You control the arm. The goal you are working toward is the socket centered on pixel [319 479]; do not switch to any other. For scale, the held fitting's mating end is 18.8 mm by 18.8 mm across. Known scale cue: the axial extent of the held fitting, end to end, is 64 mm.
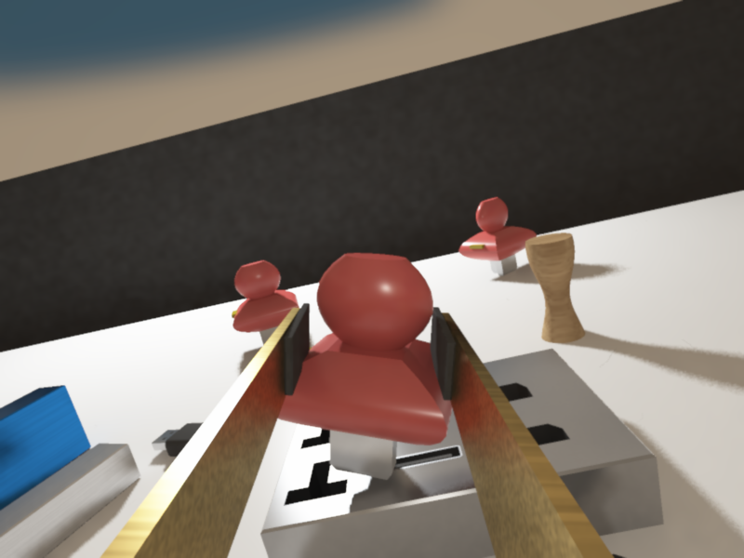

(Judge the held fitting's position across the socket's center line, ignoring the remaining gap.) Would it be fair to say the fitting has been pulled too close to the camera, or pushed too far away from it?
pulled

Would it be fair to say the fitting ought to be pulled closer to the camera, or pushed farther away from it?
pushed

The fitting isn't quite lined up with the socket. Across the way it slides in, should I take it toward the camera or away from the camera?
away

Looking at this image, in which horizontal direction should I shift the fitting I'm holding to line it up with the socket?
To the left.

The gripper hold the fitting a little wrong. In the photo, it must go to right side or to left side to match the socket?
Left side

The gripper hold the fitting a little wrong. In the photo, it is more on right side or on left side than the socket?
Right side

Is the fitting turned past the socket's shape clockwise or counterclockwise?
clockwise

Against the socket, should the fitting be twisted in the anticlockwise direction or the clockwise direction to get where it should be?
anticlockwise

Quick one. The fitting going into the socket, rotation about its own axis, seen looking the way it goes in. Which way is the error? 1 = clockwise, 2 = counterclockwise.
1

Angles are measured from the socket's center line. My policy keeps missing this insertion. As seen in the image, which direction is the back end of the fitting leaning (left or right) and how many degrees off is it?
Right, 15 degrees

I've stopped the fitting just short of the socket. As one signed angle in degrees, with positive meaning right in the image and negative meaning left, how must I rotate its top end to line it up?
-15°

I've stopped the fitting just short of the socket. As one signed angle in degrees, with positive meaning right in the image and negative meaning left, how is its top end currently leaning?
15°
